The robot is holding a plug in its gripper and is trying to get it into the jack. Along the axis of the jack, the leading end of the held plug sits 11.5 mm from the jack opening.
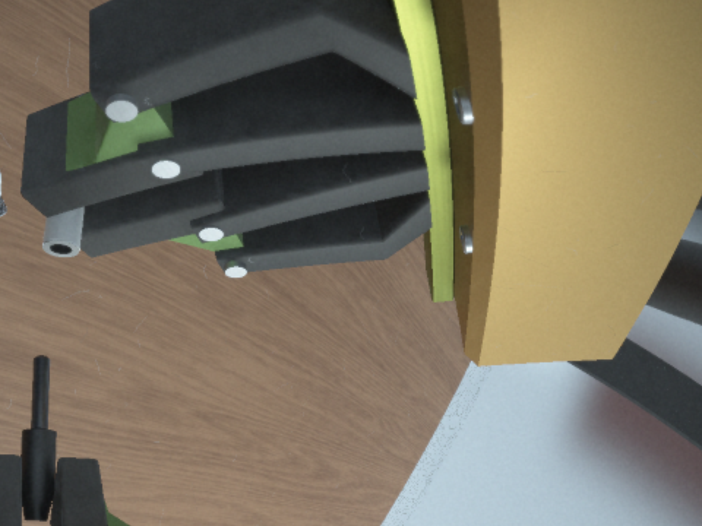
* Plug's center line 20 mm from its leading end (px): x=39, y=440
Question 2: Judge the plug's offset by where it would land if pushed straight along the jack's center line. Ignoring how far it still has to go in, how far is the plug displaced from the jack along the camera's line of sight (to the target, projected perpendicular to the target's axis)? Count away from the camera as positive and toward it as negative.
+34.9 mm
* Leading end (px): x=41, y=357
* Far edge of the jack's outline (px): x=60, y=253
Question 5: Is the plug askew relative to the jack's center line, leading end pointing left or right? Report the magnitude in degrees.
5° left
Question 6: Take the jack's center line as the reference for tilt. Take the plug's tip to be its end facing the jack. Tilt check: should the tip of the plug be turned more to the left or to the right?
right
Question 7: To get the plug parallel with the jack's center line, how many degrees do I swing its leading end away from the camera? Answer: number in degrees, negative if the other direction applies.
-1
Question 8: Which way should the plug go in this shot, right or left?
It should go right.
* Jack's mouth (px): x=60, y=249
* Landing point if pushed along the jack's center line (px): x=47, y=311
